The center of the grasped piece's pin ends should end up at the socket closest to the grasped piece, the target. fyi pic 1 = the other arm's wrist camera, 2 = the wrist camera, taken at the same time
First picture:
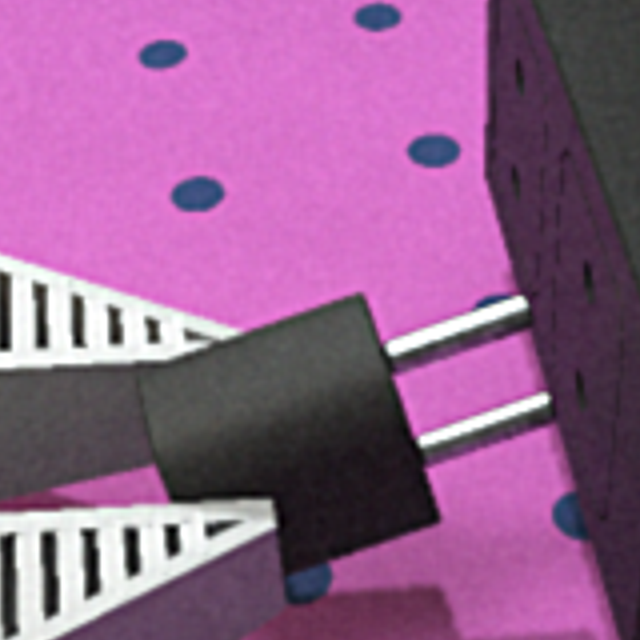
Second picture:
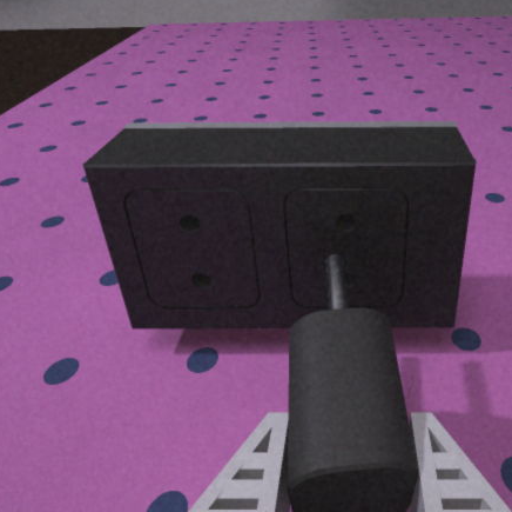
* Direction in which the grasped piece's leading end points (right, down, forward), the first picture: [0.94, -0.33, 0.04]
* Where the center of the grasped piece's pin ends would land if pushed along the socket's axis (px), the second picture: [335, 271]
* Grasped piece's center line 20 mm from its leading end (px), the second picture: [341, 354]

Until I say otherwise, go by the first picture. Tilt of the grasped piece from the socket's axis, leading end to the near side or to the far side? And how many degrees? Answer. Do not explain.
5° to the near side

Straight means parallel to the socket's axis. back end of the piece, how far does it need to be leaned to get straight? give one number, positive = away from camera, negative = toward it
-5°
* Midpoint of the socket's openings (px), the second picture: [346, 252]
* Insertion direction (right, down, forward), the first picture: [0.98, -0.14, 0.13]
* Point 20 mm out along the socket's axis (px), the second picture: [346, 307]
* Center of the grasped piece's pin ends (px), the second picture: [335, 282]

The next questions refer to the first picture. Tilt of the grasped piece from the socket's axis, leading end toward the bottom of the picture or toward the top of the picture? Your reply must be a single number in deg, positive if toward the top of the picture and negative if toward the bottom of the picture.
+12

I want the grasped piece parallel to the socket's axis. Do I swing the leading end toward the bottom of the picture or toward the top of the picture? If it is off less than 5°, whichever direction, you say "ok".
Down
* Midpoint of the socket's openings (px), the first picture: [584, 338]

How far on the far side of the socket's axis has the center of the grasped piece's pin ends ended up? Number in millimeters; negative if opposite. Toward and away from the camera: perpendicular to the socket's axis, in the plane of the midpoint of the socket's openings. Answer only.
+6.8

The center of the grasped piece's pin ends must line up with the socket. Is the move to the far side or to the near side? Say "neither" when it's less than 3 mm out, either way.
Near side
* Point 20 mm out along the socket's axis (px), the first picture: [423, 359]
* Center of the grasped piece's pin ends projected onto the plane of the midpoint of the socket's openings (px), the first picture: [576, 355]

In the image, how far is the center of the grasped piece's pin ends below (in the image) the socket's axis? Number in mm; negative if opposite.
+2.0

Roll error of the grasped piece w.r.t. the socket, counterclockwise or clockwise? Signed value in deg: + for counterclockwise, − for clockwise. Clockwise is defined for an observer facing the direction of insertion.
0
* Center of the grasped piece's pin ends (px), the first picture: [541, 360]
